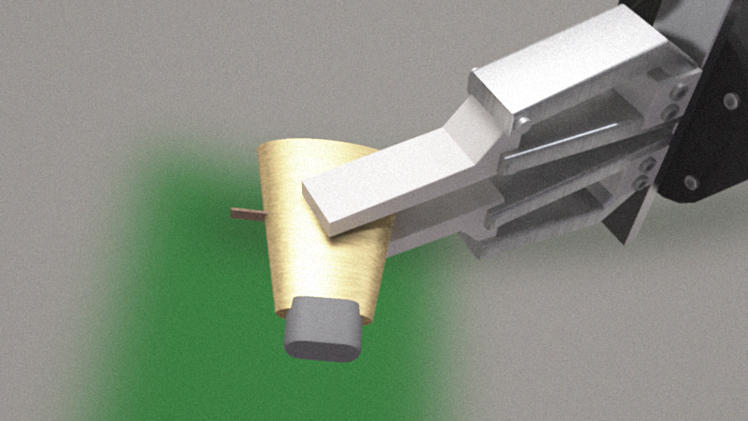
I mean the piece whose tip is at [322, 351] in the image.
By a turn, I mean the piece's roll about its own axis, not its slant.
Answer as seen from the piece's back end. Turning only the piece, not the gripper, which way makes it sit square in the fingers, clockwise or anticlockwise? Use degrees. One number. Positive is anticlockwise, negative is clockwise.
-6
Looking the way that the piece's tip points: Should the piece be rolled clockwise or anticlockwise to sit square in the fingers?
Clockwise
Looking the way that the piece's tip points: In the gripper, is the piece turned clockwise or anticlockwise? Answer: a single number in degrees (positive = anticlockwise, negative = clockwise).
6
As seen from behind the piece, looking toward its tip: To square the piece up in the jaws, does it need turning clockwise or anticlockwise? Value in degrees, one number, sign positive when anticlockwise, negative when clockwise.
-6
